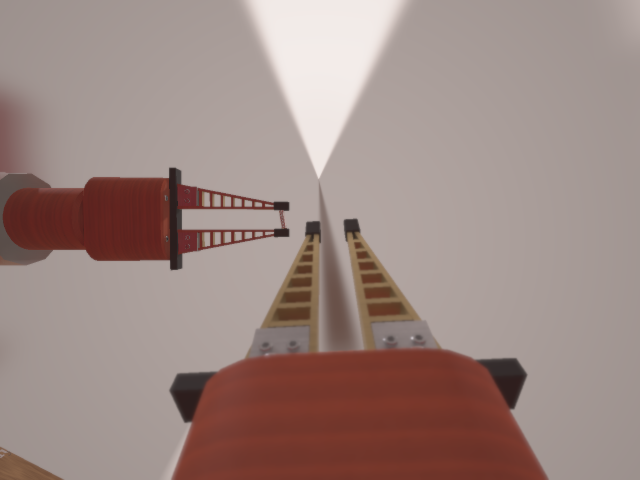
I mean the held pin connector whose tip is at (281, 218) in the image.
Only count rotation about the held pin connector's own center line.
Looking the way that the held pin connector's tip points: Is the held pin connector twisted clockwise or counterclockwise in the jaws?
Clockwise

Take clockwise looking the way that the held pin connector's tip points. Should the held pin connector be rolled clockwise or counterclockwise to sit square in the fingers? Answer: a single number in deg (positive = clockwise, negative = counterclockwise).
-9
